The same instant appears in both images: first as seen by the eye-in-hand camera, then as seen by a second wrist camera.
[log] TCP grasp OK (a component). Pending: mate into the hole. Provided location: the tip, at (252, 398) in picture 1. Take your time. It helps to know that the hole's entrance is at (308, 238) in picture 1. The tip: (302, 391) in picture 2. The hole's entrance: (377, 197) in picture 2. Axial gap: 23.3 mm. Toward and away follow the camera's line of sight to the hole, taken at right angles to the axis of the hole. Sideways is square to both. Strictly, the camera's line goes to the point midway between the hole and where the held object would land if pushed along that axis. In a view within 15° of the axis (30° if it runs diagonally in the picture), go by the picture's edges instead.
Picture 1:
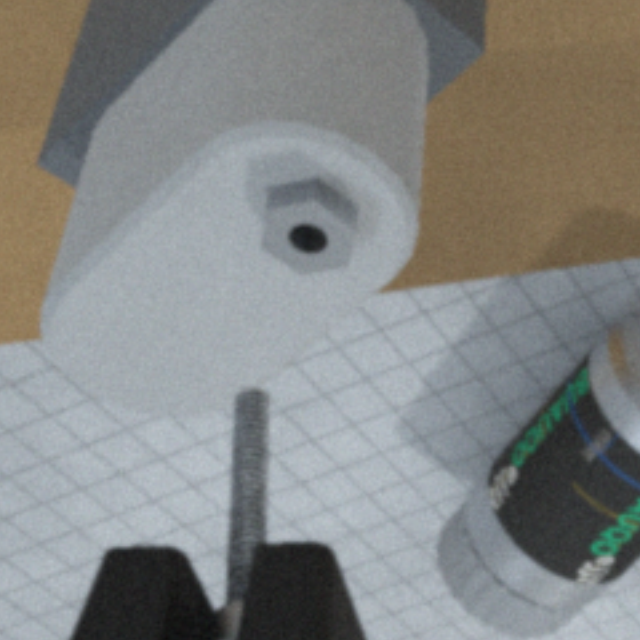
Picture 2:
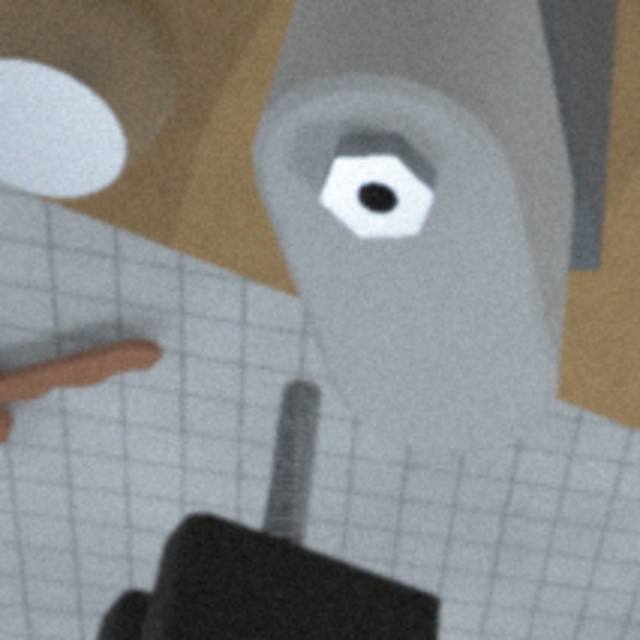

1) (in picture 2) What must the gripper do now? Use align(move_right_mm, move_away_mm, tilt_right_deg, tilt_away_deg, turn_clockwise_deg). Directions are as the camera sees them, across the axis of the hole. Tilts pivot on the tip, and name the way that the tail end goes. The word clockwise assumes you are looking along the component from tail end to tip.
align(2.4, -1.6, -3, 3, 0)
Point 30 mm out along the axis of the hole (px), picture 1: (277, 467)
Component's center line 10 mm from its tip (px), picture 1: (249, 487)
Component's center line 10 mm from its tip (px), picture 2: (290, 483)
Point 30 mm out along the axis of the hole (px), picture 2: (324, 447)
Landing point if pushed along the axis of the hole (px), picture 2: (345, 204)
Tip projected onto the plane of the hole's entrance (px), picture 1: (279, 225)
